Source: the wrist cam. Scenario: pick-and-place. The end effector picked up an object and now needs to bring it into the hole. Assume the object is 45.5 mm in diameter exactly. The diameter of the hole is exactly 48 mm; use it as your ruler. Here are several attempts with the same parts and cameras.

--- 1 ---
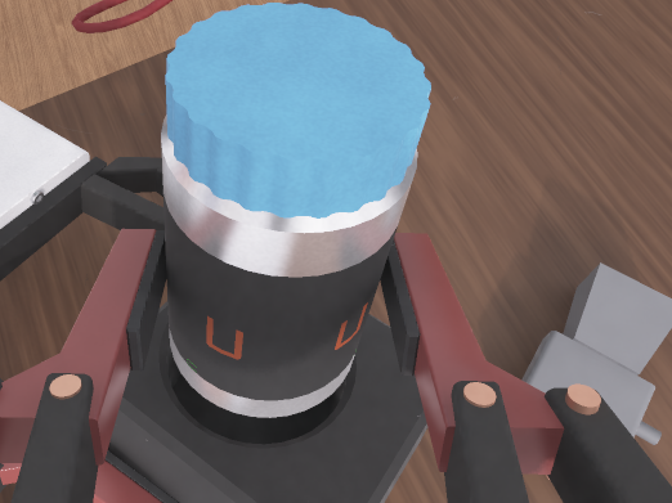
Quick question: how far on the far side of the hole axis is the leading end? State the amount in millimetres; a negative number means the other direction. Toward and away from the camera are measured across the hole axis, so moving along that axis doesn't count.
-3.3
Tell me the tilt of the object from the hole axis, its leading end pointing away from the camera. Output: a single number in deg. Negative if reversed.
2.2
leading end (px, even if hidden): (262, 333)
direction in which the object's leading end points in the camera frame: [-0.08, 0.70, 0.71]

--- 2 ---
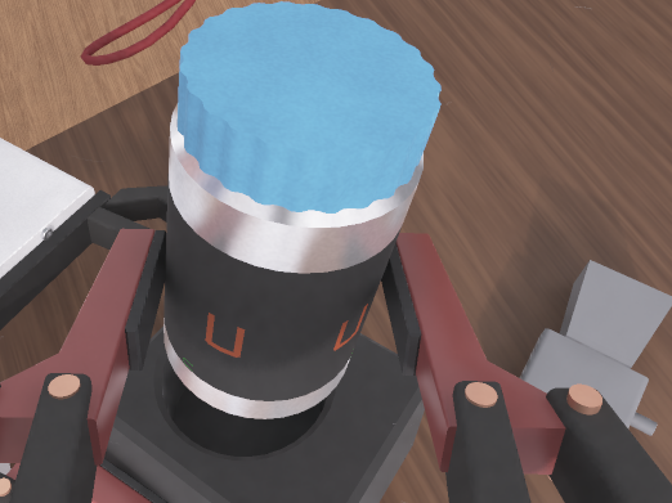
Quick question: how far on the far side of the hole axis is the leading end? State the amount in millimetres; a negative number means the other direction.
-8.5
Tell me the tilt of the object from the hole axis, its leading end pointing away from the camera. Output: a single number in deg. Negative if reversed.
0.6
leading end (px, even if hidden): (257, 335)
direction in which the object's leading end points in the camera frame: [-0.12, 0.71, 0.69]

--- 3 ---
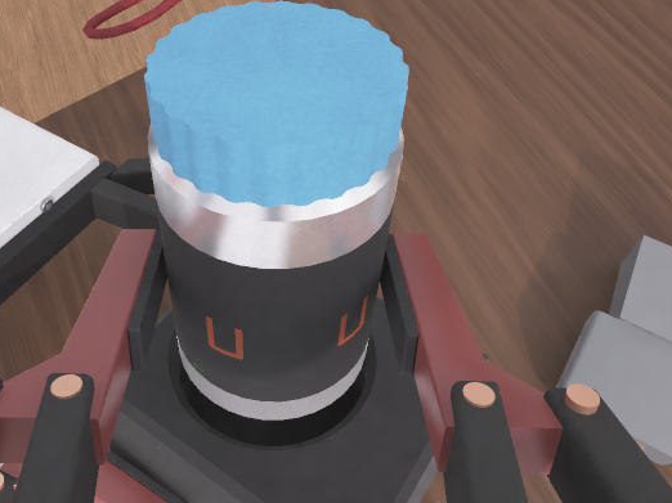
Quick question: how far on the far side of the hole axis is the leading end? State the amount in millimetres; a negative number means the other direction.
0.0
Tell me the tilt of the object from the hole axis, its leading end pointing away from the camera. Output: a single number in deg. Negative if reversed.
0.0
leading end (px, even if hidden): (272, 337)
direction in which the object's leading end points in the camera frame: [0.00, 0.73, 0.69]

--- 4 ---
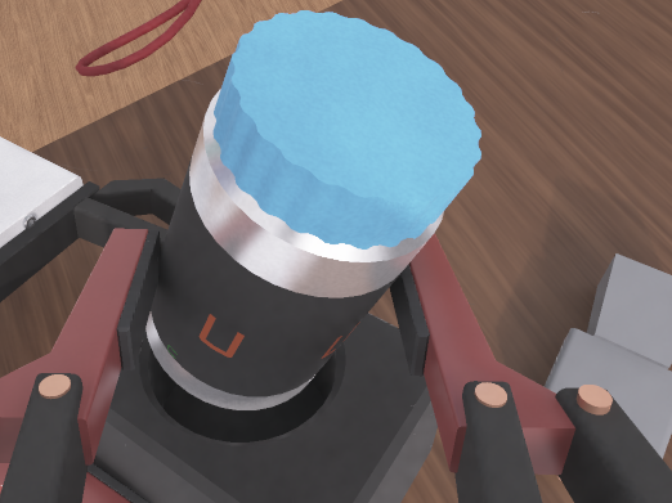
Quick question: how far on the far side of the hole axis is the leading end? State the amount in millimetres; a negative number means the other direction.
1.8
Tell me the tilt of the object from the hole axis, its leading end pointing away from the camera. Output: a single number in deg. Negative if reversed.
12.7
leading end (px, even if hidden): (235, 323)
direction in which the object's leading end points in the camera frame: [-0.29, 0.61, 0.74]

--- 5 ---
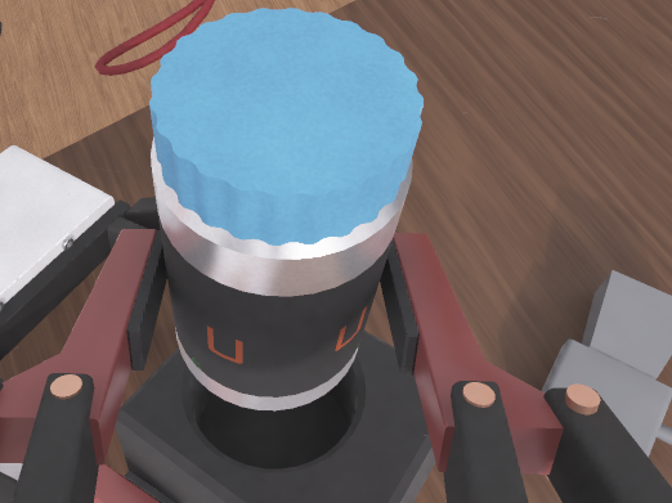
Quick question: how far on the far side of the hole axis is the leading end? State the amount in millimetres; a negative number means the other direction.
-2.4
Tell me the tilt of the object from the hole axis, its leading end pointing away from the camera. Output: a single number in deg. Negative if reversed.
8.1
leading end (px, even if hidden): (268, 324)
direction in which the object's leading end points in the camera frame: [-0.03, 0.63, 0.78]

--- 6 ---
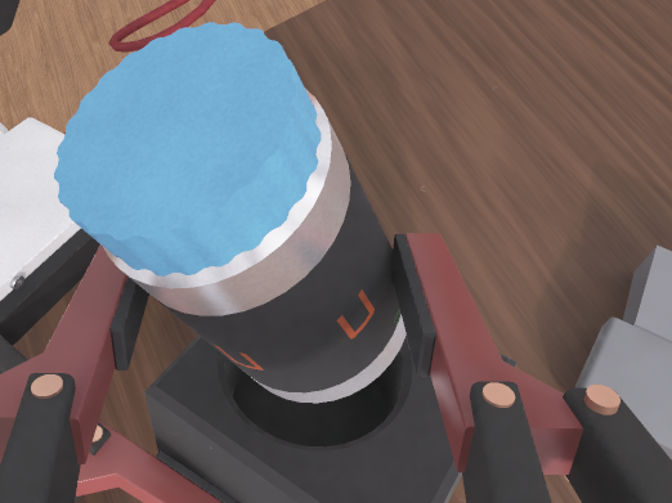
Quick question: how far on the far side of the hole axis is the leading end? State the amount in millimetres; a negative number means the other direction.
0.4
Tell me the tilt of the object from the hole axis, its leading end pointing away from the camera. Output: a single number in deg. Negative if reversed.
14.7
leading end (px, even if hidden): (321, 313)
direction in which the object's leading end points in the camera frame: [0.38, 0.53, 0.76]

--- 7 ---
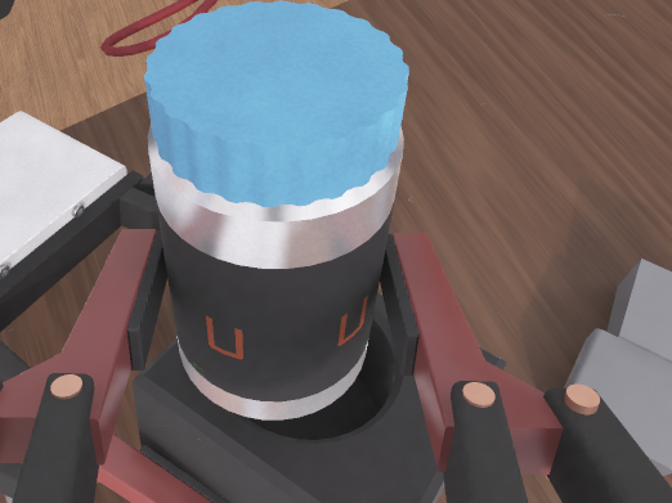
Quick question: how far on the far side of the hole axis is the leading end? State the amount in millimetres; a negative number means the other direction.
-6.9
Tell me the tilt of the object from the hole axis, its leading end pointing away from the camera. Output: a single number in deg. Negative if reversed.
2.6
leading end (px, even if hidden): (272, 337)
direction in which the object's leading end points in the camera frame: [0.00, 0.73, 0.69]

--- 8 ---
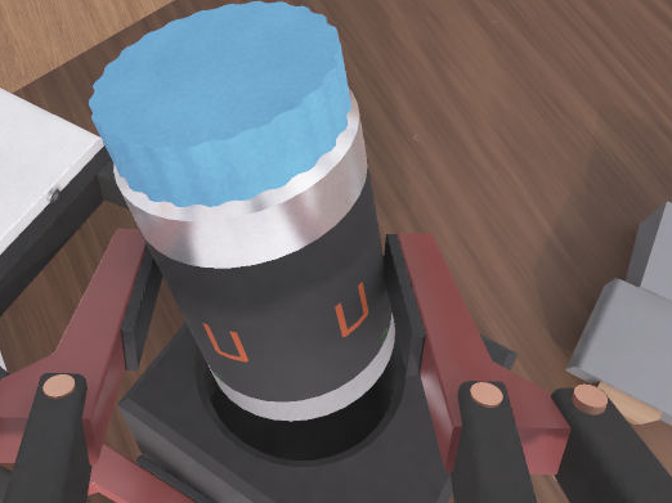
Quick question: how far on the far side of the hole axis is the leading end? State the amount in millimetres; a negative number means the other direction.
2.6
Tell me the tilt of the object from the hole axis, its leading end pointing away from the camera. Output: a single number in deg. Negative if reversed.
-8.2
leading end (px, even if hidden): (301, 338)
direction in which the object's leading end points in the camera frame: [0.23, 0.72, 0.65]
